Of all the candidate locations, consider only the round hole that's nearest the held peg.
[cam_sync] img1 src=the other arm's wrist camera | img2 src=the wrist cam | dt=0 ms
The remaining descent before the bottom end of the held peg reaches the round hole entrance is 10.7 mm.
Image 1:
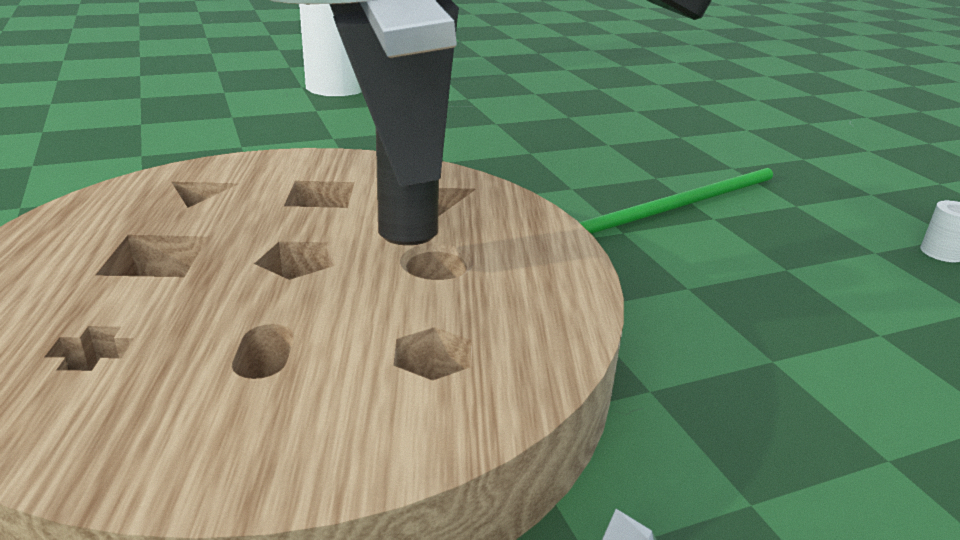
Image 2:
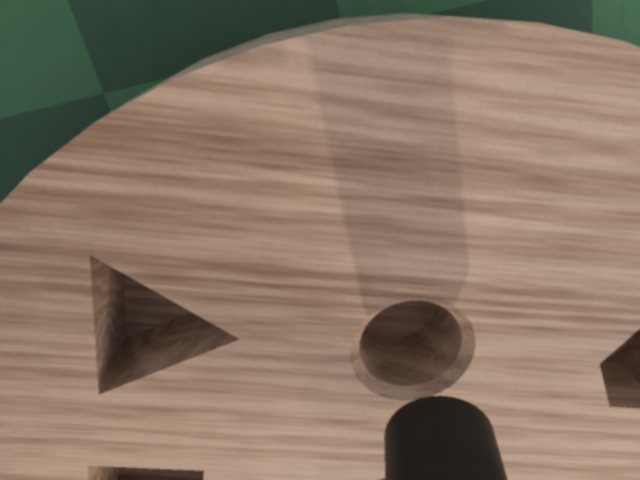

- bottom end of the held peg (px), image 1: (408, 237)
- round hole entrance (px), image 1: (436, 261)
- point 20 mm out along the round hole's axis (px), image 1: (437, 206)
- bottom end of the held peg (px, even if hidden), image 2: (437, 430)
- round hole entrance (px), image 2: (412, 351)
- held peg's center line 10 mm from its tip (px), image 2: (444, 475)
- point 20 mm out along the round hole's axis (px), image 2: (440, 429)
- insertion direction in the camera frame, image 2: [-0.06, -0.41, 0.91]
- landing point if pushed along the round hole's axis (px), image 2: (423, 389)
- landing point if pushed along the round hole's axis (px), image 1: (408, 266)
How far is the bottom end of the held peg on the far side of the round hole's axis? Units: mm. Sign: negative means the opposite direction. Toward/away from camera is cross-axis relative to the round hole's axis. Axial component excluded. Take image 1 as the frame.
-4
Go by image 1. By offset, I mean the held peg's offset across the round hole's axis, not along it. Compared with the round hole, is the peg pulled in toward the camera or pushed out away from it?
Pulled in
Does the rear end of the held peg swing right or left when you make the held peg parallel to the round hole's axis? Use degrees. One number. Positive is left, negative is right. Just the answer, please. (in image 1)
-0.3
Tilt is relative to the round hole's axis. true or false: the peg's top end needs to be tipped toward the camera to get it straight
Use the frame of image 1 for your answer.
true
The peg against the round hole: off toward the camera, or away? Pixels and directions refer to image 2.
away
